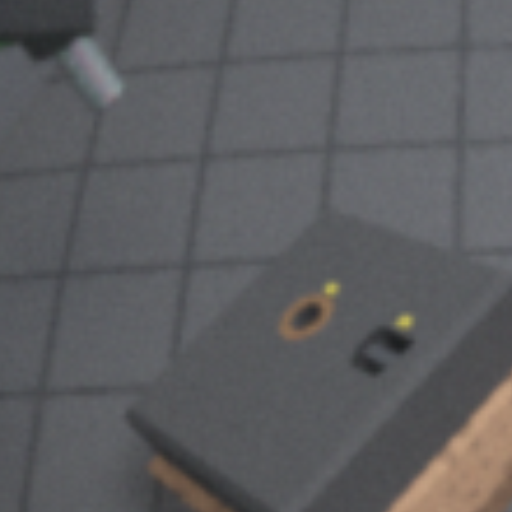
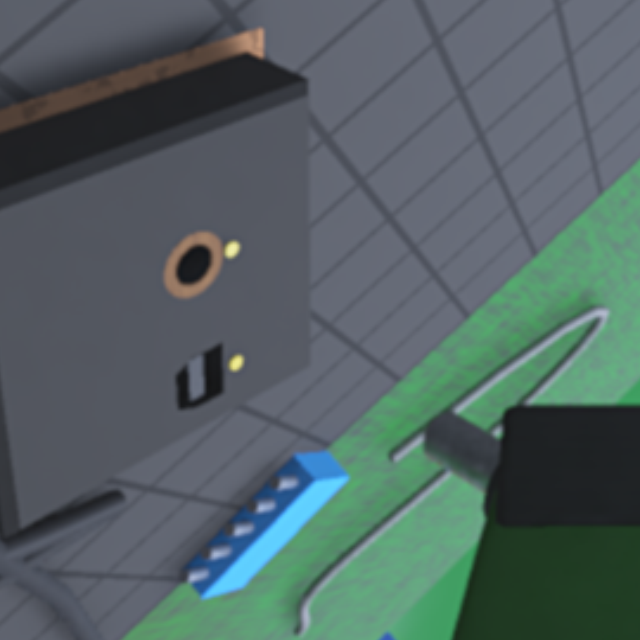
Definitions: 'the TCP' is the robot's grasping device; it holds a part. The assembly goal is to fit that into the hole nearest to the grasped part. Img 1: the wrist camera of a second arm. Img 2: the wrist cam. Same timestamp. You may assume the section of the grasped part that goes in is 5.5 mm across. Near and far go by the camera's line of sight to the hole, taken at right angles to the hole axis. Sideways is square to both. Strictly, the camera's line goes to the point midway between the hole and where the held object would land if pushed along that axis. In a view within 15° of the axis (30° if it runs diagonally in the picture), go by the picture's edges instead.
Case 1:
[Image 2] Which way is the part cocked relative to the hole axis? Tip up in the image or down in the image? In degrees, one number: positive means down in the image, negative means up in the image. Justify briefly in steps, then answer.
Tip at [435, 431]
10 mm back along its center line: [507, 475]
If it were straight, that would be at [507, 475]
The difference has a component of 0.0 px up in the image
At about 10.1 px/mm, that's 0.0 / 10.1 = 0.0 mm
Its rear end leans asin(0.0 / 10) = 0° that way
Answer: 0

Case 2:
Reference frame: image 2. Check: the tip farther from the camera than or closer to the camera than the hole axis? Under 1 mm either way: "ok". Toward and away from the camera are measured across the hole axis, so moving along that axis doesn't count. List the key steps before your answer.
Image 2: tip at [435, 431], hole at [194, 264]
Image 1: tip at [108, 101], hole at [306, 316]
Let g be the gap along the axis, d the offset away from image 2's camera, and s the offset downward in image 2
s ≈ 2.1 mm
In image 2 it looks 30.3 mm out along the axis: 0.73 g + 0.68 d - 0.01 s = 30.3
In image 1 it looks 38.1 mm out along the axis: 0.82 g - 0.27 d - 0.5 s = 38.1
Solving: g = 46.1 mm, d = -4.9 mm
Answer: closer

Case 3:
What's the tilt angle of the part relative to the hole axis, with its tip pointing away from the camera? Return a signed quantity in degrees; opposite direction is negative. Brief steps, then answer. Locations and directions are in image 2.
Tip at [435, 431]
10 mm back along its center line: [507, 475]
If it were straight, that would be at [507, 475]
The difference has a component of 0.0 px farther from the camera
At about 4.58 px/mm, that's 0.0 / 4.58 = 0.0 mm
Its rear end leans asin(0.0 / 10) = 0° that way
Answer: 0
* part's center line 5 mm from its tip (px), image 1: [88, 72]
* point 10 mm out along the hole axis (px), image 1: [274, 270]
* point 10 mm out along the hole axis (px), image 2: [246, 296]
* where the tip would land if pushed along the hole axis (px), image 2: [159, 264]
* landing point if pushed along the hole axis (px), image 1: [275, 335]

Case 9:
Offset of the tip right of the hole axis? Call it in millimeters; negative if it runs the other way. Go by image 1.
-5.5

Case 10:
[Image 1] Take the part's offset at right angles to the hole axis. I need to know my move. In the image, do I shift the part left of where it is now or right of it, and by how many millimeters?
Right of it, 5.5 mm
